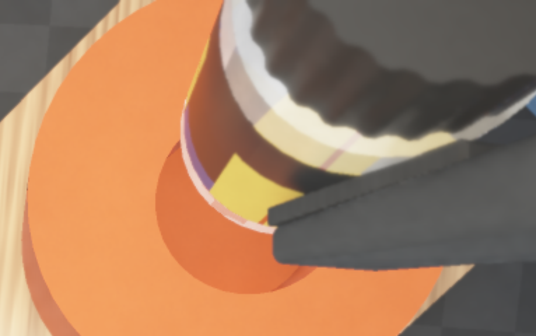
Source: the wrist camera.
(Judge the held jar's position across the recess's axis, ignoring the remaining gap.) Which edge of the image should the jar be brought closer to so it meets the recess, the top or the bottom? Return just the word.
bottom
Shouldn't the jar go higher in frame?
No
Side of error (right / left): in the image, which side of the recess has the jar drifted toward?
Left
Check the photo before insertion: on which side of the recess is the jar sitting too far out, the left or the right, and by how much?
The left, 3 mm
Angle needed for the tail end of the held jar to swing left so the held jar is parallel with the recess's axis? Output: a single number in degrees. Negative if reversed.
-5
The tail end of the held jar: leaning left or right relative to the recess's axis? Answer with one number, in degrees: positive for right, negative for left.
-5
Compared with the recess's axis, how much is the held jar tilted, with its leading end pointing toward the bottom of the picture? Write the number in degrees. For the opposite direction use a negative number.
0
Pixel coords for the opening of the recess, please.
(251, 199)
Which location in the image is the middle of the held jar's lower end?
(288, 131)
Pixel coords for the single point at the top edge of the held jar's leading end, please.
(289, 40)
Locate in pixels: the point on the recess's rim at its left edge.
(155, 201)
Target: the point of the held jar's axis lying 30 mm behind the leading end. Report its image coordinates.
(376, 23)
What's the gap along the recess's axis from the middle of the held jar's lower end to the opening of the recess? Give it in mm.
26 mm
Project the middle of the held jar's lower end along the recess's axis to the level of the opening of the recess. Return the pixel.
(229, 183)
